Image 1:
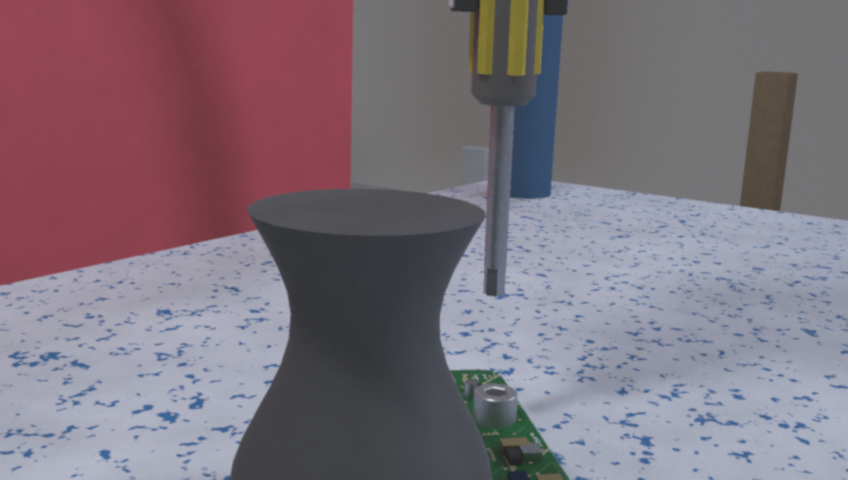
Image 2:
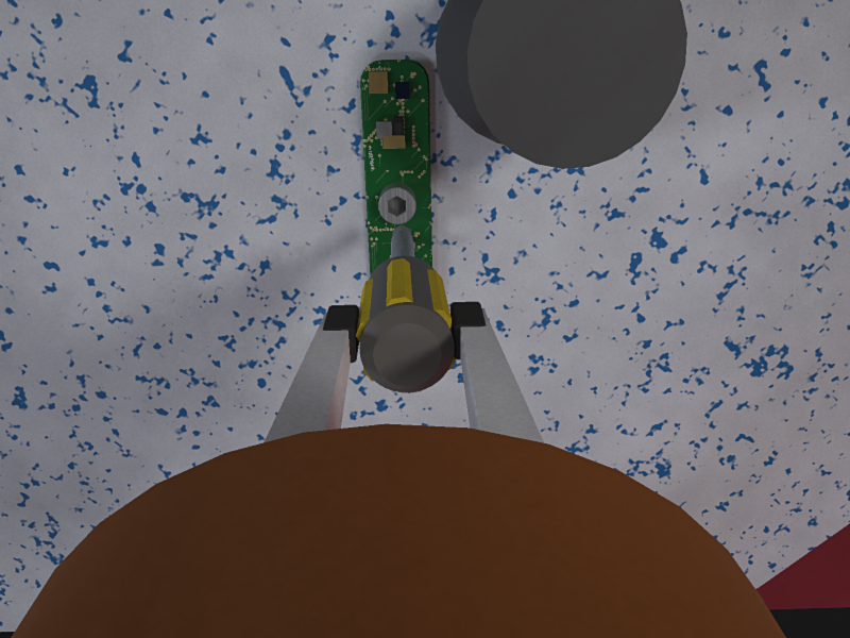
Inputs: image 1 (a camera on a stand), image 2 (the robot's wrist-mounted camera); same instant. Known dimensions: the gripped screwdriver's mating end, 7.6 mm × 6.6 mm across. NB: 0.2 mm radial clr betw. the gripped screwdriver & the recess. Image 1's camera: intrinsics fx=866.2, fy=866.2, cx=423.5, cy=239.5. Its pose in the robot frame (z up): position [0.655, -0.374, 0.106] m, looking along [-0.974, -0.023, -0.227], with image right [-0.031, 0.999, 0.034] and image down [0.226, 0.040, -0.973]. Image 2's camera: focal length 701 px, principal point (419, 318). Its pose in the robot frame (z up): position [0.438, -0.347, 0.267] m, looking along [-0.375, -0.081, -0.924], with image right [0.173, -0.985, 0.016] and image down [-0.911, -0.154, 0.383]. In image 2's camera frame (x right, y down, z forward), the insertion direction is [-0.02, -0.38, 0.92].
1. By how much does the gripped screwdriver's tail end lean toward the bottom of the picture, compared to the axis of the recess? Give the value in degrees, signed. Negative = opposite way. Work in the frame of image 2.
-2.5
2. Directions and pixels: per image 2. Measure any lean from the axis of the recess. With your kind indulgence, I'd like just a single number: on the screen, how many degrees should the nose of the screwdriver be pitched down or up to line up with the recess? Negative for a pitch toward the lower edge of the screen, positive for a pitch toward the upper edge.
+2.5°
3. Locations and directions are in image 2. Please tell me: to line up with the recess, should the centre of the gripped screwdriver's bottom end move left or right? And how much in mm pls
2 mm left
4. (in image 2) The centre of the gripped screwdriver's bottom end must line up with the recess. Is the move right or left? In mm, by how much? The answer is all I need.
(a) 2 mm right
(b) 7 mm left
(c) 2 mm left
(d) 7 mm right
c
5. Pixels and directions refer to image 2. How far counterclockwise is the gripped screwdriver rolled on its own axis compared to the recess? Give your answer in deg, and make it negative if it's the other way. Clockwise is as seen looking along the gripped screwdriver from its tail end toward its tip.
0.0
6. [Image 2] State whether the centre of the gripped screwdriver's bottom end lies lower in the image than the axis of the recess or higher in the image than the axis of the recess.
Lower
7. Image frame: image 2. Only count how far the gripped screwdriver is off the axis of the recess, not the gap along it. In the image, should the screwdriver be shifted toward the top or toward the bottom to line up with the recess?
Toward the top
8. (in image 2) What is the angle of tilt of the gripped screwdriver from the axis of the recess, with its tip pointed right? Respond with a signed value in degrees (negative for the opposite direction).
-1.1
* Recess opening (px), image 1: (495, 391)
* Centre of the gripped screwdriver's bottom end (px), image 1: (493, 293)
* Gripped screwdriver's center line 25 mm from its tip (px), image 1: (497, 223)
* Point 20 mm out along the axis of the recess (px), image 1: (498, 337)
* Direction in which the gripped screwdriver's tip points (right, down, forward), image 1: [-0.02, 0.96, 0.27]
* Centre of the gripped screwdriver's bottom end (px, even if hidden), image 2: (401, 234)
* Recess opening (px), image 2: (397, 206)
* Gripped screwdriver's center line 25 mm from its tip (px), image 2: (402, 252)
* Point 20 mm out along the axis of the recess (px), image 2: (396, 218)
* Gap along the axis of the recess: 35 mm
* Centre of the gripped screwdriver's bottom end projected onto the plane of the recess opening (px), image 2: (402, 211)
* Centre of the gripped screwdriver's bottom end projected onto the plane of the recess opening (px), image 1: (488, 389)
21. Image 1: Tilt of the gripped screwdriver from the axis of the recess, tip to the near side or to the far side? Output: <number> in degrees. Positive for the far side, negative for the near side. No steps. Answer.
2.6
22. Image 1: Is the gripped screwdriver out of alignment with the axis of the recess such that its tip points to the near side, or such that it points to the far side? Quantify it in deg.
2.6 deg to the far side
